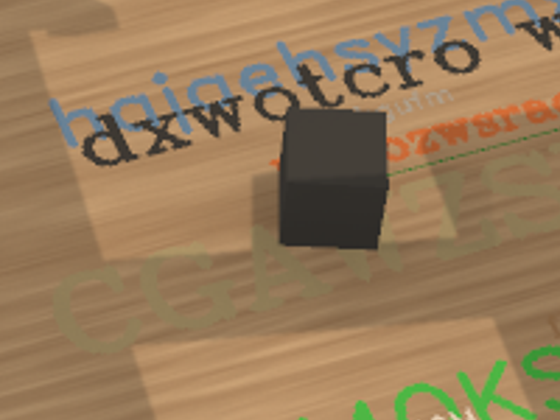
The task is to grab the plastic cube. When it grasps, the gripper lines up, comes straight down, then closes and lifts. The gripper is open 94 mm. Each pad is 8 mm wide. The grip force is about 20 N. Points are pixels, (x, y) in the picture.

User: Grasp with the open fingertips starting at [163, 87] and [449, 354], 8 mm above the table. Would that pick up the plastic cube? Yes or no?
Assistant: No
